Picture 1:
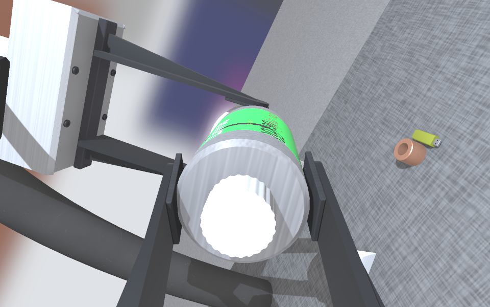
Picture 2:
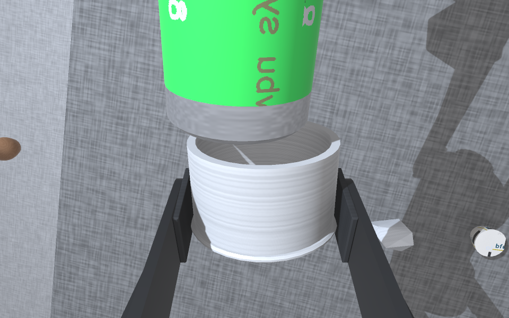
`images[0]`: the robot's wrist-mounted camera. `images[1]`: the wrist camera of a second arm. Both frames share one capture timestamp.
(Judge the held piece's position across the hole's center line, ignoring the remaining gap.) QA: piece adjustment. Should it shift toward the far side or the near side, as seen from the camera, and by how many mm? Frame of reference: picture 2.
Far side, 2.1 mm
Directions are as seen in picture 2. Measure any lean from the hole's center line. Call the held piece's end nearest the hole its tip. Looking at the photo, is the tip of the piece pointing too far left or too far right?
It's pointing too far left.
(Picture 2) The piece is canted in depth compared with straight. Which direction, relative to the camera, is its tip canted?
Away from the camera
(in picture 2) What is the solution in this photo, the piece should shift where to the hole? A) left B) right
B
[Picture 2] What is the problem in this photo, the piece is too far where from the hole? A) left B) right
A
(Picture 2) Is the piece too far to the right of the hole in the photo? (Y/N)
N
